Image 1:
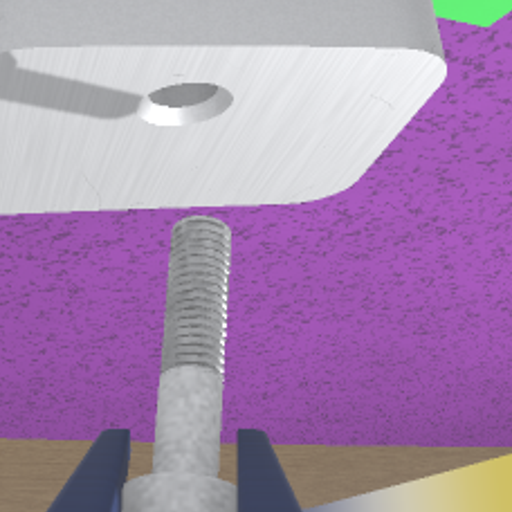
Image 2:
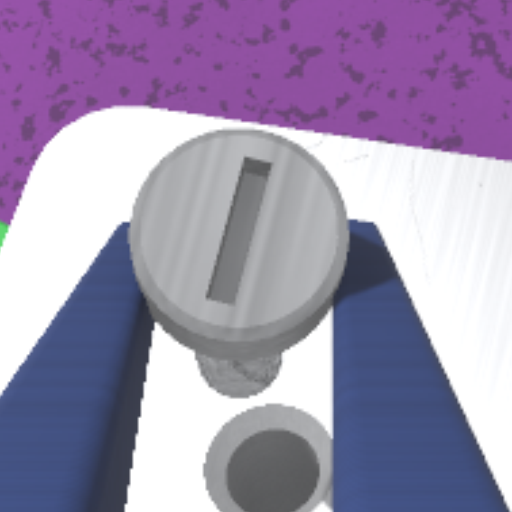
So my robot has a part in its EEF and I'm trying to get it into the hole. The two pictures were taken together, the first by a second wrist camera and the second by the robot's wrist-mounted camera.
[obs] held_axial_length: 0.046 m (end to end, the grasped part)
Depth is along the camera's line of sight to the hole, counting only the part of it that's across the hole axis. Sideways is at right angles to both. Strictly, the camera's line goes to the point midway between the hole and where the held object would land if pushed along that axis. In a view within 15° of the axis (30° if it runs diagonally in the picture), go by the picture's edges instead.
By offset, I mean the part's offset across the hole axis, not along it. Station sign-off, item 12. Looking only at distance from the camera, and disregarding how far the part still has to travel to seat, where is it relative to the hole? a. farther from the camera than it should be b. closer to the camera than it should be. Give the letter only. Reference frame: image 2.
a
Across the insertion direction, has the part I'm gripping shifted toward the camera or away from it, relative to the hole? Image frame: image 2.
It has shifted away from the camera.
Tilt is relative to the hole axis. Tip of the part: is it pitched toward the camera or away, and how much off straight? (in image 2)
Away, 18°
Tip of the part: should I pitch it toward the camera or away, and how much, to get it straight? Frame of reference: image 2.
Toward, 18°
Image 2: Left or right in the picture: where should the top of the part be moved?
Left
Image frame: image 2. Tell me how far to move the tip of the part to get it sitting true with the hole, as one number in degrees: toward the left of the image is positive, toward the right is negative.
-4°
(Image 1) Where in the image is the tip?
[201, 231]
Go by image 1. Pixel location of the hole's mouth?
[184, 104]
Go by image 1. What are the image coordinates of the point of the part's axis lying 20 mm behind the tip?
[192, 365]
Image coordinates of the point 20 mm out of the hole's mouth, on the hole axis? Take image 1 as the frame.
[203, 245]
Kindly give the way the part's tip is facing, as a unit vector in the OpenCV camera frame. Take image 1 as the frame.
[0.04, -0.86, 0.50]
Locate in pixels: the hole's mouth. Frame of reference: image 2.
[269, 465]
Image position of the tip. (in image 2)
[239, 356]
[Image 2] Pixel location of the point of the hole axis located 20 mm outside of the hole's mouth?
[234, 373]
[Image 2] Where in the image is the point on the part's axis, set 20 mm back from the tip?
[239, 309]
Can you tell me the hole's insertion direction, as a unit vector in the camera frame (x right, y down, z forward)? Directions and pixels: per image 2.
[0.13, 0.56, 0.82]
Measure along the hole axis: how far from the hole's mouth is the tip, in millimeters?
16.9 mm
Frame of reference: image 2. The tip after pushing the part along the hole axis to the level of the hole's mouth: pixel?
[268, 434]
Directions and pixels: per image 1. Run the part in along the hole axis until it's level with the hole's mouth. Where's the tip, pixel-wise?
[186, 114]
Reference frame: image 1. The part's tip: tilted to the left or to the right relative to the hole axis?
Right
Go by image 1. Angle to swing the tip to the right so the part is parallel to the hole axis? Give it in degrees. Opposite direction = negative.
-9
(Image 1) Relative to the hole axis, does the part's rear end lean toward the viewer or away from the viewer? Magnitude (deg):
16 deg toward
